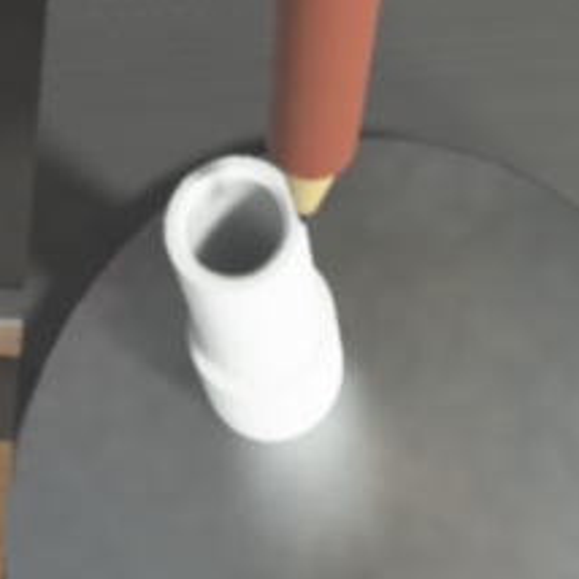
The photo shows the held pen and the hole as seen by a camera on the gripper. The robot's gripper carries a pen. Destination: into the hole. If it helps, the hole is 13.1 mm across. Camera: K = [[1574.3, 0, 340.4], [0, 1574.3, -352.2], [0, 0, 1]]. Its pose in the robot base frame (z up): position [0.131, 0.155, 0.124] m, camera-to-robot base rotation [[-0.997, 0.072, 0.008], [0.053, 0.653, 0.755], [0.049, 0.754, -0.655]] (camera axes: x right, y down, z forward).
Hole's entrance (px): x=233, y=223

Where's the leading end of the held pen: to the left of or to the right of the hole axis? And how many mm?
8.5 mm right

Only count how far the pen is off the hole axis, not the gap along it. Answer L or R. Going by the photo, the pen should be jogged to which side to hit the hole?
L

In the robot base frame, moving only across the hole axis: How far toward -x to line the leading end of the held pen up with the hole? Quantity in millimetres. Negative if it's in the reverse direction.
-9.5
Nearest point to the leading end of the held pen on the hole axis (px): x=226, y=197

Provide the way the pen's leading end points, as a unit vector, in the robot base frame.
[0.11, 0.99, 0.00]
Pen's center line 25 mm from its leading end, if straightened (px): x=286, y=135

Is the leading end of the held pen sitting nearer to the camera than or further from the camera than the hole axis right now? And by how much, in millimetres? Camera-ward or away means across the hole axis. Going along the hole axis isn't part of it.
5.4 mm nearer

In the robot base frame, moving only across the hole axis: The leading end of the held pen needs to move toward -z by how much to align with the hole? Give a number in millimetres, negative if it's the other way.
+3.6

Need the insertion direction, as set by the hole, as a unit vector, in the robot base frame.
[0.00, 1.00, 0.00]
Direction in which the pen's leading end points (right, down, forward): [-0.06, 0.66, 0.75]
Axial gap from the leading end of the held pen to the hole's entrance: 8.6 mm

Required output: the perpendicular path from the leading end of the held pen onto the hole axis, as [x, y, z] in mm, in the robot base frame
[9.5, 0.0, -3.6]
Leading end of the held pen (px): x=302, y=220
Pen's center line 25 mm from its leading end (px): x=311, y=133
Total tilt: 6°
